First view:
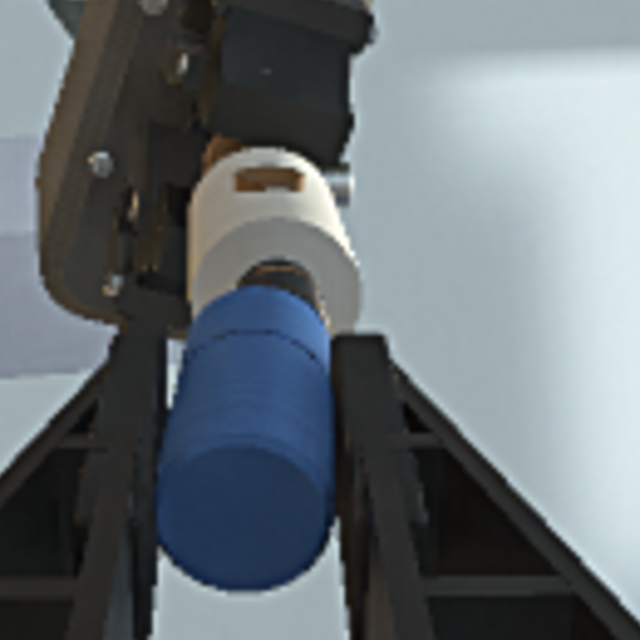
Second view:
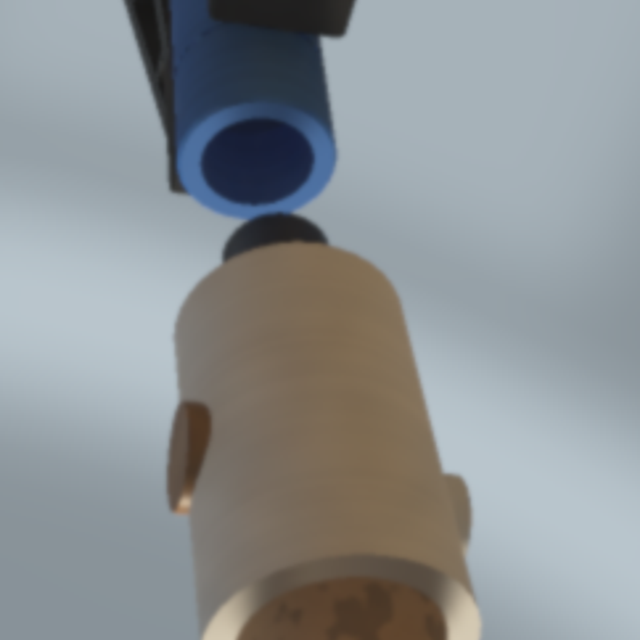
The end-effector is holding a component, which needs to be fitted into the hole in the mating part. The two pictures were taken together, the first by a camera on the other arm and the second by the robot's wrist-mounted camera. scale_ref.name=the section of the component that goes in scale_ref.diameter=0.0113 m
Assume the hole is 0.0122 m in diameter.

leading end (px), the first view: (282, 333)
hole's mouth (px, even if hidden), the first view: (258, 354)
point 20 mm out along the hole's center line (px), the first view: (264, 293)
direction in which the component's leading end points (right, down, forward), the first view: [0.04, 0.39, -0.92]
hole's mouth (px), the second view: (257, 162)
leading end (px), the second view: (275, 253)
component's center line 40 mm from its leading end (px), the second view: (325, 550)
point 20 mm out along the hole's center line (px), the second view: (269, 296)
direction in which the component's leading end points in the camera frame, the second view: [-0.08, -0.69, 0.72]
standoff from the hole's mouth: 10.9 mm
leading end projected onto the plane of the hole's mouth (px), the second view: (268, 183)
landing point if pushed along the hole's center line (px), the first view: (280, 369)

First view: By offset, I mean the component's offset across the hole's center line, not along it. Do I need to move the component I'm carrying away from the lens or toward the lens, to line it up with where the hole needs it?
I need to move it toward the lens.

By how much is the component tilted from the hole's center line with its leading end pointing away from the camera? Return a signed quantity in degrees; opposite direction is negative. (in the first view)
-1

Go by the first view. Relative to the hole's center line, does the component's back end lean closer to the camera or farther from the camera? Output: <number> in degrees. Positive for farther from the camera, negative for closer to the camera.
+1

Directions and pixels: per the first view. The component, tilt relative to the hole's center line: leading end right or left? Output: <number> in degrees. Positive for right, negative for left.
+5

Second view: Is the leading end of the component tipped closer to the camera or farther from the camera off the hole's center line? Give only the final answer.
farther

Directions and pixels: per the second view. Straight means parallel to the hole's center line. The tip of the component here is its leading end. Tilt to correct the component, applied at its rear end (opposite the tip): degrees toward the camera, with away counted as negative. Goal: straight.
-5°
